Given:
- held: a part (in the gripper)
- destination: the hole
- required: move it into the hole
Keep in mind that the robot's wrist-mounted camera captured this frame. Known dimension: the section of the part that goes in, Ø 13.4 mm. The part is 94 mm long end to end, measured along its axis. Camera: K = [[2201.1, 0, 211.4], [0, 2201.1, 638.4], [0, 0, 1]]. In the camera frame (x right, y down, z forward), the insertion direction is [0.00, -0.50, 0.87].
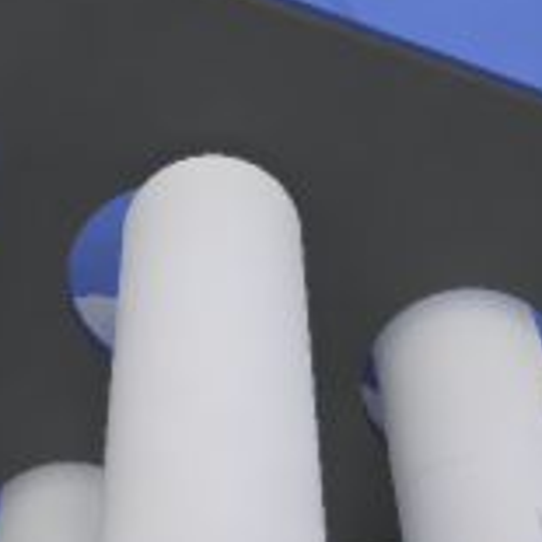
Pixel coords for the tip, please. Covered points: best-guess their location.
(211, 234)
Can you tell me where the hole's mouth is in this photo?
(171, 286)
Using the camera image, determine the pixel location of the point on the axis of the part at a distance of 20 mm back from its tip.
(211, 356)
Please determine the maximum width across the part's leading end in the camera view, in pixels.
159
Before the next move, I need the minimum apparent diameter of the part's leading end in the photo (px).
147
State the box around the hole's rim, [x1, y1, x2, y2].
[65, 183, 277, 384]
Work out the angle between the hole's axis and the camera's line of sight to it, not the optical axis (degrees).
21
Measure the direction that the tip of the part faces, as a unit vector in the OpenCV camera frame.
[0.00, -0.57, 0.82]
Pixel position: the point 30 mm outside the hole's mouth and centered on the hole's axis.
(163, 451)
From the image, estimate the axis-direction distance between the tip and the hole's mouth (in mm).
0.7
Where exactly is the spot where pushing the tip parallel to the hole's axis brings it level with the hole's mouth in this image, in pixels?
(211, 231)
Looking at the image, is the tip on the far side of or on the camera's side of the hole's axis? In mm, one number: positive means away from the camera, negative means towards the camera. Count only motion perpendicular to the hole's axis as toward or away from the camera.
-4.5
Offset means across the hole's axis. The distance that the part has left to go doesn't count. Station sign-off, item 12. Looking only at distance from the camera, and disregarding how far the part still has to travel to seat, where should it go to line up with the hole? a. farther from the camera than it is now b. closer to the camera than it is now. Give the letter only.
a
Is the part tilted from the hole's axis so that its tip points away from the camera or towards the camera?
Towards
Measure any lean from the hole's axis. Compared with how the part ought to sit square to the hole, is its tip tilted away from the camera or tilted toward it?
Toward it
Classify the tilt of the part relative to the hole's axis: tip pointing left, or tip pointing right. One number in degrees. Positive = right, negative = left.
0
